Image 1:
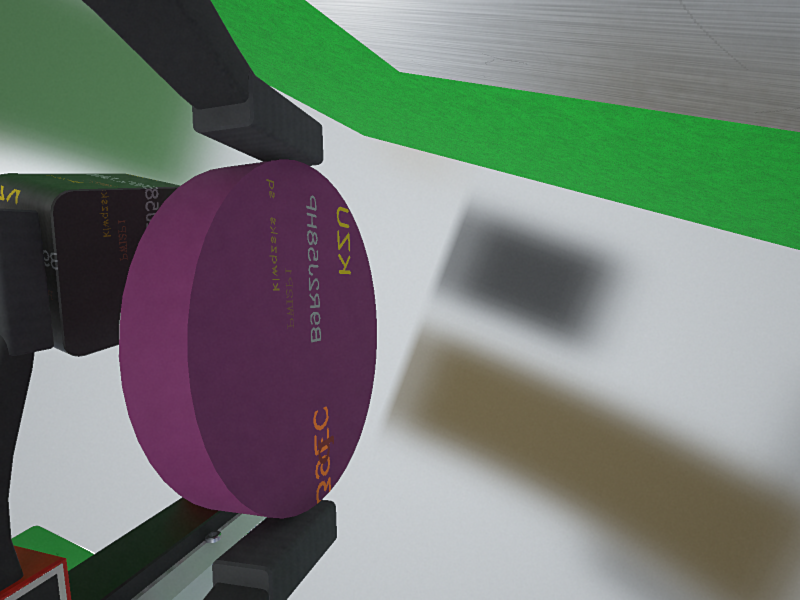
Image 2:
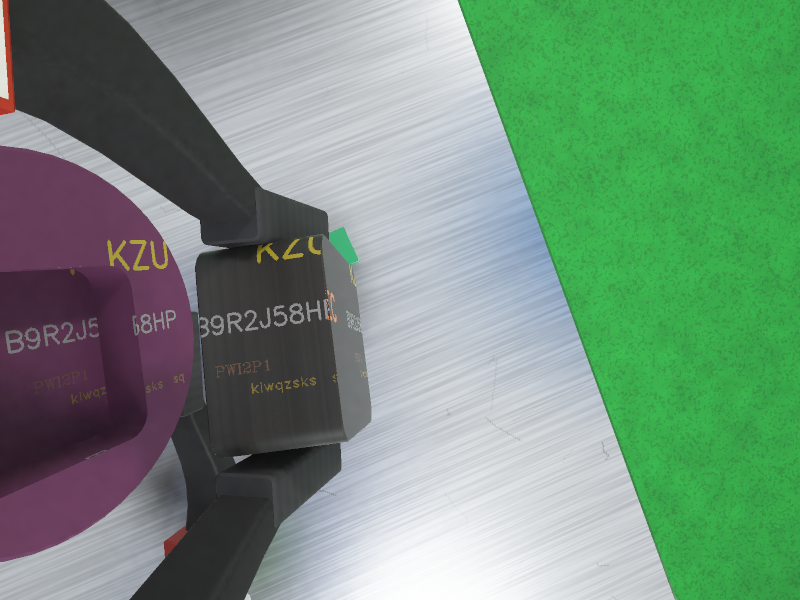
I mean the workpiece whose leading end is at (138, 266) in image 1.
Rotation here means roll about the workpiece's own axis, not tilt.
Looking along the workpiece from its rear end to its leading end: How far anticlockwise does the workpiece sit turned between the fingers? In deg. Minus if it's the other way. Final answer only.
-8

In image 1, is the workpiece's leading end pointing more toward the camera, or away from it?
toward
